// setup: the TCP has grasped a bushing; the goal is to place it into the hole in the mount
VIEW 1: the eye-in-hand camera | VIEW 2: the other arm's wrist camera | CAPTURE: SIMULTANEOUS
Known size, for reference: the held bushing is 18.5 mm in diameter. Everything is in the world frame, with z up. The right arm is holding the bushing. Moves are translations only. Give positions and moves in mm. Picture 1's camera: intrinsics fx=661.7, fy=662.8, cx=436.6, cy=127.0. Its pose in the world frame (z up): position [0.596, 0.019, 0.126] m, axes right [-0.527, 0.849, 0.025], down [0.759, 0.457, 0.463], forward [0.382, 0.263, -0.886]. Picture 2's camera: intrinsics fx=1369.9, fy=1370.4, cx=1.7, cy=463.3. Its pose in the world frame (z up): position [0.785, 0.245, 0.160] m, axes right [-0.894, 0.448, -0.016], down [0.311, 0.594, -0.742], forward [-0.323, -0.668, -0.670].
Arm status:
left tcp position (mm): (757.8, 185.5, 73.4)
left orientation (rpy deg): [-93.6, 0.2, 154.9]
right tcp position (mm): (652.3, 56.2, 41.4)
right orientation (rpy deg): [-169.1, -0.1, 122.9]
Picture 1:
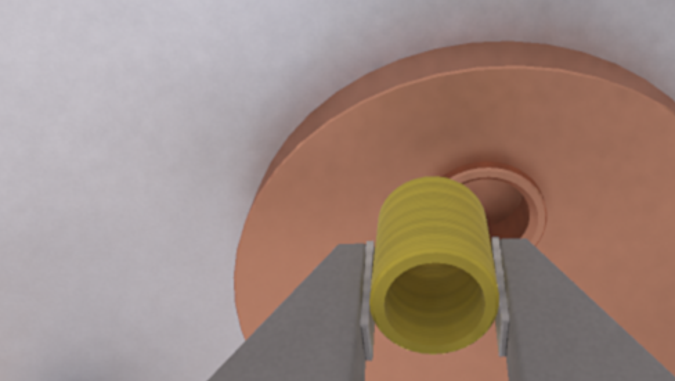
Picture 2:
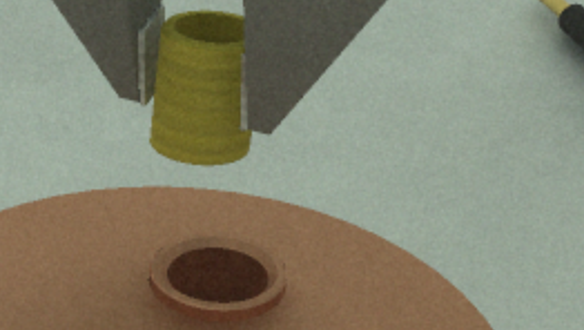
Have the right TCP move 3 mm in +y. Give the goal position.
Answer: (652.3, 59.2, 41.4)

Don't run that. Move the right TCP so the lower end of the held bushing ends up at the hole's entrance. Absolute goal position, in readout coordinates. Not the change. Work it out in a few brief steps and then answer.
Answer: Now at (652.3, 56.2, 41.4)
Move by (4.3, 15.7, -17.0)
x: 652.3 + 4.3 = 656.6
y: 56.2 + 15.7 = 71.9
z: 41.4 - 17.0 = 24.4
Answer: (656.6, 71.9, 24.4)
